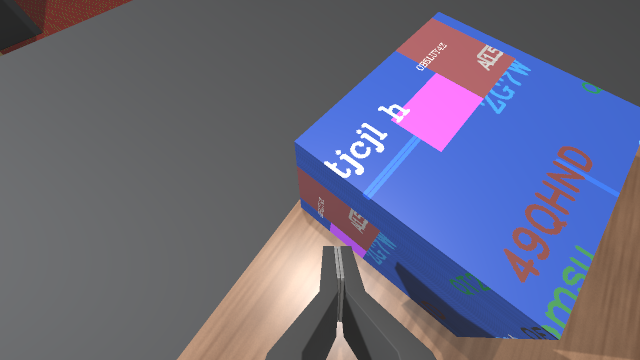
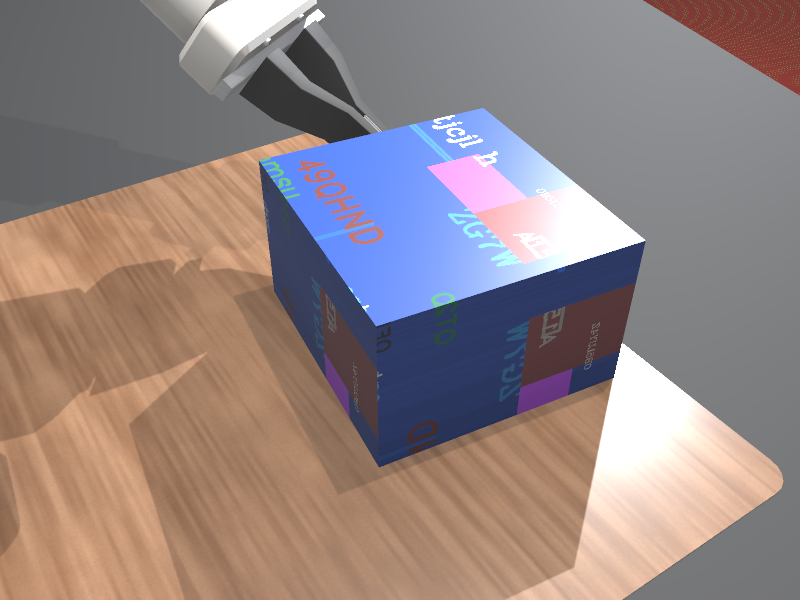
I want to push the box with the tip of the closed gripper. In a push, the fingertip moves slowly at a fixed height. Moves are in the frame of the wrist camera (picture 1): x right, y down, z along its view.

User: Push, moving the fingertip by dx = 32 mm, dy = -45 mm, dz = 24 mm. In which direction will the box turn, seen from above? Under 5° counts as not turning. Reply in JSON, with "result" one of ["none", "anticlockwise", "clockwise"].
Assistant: {"result": "clockwise"}

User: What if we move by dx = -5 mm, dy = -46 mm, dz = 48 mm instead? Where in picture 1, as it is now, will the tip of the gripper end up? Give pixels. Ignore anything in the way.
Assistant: (323, 170)

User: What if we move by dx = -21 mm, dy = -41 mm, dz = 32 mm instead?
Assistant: (295, 176)

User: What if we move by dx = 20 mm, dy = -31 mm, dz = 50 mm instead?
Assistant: (363, 194)

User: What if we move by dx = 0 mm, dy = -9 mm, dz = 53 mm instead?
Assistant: (331, 227)

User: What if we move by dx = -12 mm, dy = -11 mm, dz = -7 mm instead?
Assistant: (309, 247)

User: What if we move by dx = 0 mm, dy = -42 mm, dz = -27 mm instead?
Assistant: (340, 172)
